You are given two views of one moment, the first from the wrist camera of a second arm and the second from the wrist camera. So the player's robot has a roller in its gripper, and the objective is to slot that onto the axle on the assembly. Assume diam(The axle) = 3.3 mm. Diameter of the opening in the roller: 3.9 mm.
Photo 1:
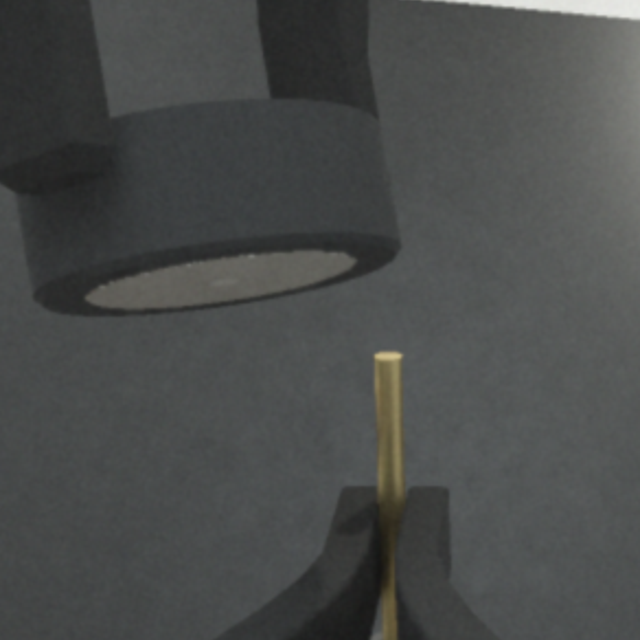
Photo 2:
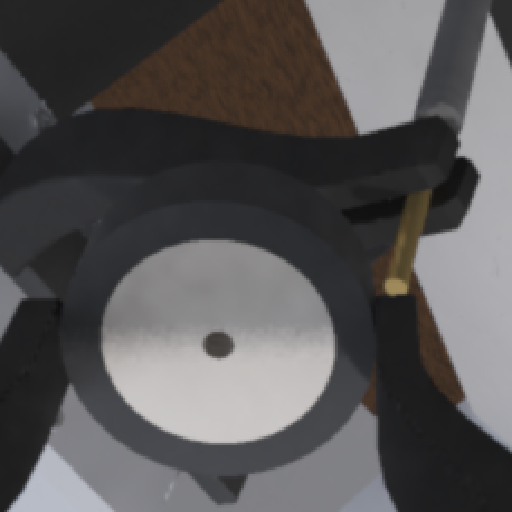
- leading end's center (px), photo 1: (224, 282)
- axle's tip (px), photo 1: (388, 356)
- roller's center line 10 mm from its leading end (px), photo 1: (208, 188)
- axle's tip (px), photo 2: (395, 287)
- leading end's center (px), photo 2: (228, 294)
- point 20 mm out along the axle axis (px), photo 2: (368, 395)
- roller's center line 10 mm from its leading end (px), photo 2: (221, 331)
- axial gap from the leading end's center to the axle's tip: 12 mm
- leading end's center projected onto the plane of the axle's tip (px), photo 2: (250, 235)
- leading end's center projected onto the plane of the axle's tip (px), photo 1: (230, 388)
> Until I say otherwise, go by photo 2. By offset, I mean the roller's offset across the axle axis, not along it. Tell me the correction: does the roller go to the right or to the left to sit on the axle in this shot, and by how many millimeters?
To the right, 21 millimeters
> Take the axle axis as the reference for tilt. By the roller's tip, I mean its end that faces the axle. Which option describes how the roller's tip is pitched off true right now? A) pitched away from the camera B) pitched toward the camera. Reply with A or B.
A
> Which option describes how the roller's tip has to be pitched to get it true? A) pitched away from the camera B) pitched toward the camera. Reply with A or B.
B
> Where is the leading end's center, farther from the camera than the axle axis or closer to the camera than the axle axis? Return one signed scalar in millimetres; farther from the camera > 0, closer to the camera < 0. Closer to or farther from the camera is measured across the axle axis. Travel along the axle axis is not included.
-1
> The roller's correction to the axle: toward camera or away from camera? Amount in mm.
Away from camera, 1 mm.
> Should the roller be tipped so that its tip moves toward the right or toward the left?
Its tip should move toward the right.
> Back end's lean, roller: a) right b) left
a
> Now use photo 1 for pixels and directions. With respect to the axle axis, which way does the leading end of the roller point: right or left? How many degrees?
right, 7°
